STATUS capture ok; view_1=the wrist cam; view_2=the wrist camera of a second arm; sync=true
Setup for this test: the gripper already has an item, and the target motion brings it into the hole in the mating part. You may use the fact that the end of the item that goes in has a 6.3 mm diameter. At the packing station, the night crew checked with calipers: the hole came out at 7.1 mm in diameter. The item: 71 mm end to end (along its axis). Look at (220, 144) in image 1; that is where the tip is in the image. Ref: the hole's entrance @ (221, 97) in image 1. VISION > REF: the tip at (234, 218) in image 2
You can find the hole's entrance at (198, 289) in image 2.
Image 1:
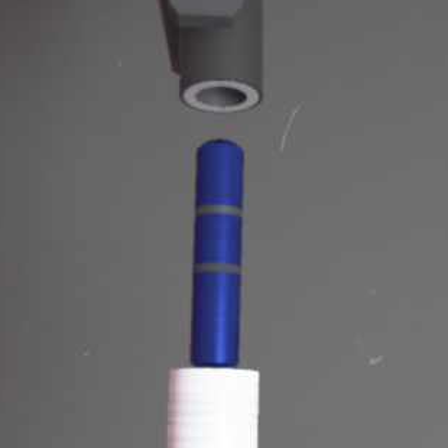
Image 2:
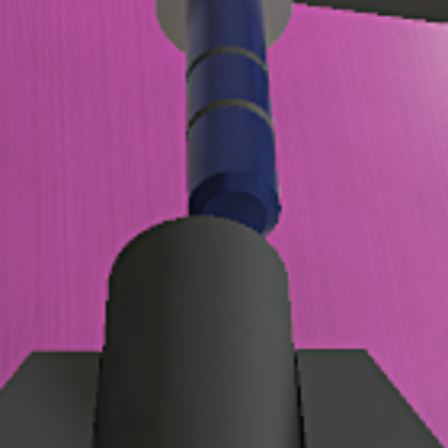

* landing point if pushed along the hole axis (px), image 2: (236, 291)
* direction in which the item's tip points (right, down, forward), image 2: [0.03, 0.46, -0.89]
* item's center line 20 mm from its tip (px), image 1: (216, 294)

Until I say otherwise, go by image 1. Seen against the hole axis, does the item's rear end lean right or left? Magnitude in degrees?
1 deg left

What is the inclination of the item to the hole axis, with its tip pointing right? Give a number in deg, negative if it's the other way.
+1
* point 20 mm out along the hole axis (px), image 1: (219, 240)
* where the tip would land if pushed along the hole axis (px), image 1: (221, 89)
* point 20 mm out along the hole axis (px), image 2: (198, 114)

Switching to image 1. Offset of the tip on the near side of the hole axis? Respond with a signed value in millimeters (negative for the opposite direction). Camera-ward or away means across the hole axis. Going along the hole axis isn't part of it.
+2.4

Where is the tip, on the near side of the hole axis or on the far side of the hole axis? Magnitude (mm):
2.4 mm to the near side
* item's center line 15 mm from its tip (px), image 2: (228, 99)
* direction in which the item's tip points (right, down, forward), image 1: [0.02, -0.99, 0.10]

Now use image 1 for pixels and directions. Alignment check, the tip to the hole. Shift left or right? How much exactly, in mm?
0.0 mm
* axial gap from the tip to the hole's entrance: 7.6 mm

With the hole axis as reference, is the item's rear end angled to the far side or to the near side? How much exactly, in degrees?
0 deg

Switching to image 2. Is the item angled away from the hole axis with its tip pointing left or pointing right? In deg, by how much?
1 deg right

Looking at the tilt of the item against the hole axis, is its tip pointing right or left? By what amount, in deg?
1 deg right
